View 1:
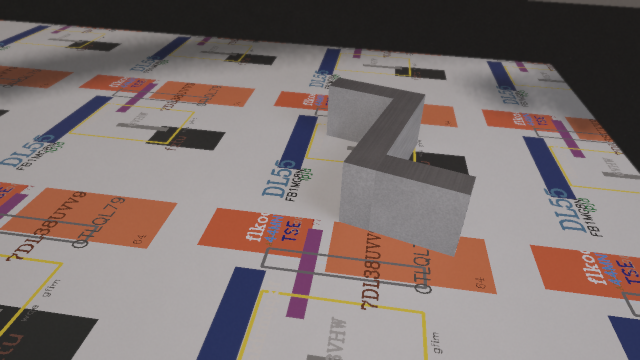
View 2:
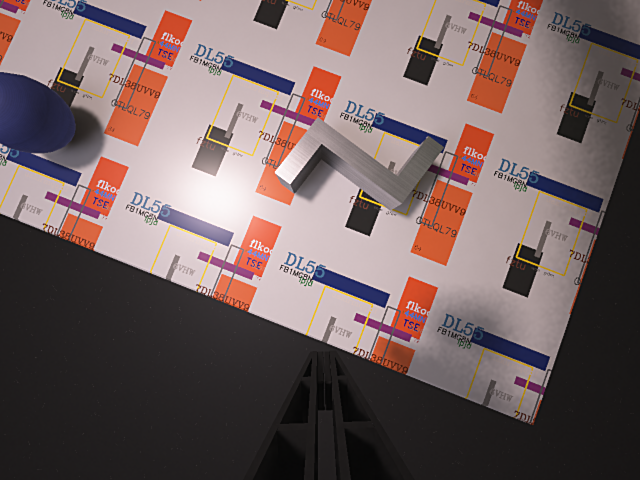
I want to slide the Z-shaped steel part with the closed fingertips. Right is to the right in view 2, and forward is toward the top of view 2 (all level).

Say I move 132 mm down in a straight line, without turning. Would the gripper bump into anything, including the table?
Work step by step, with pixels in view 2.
Path of the gripper's tip: [323, 363] to [321, 302]
Height above the table: 122 mm to -10 mm
After 122 mm, a finger hits the table at [327, 310].
Answer: Yes.
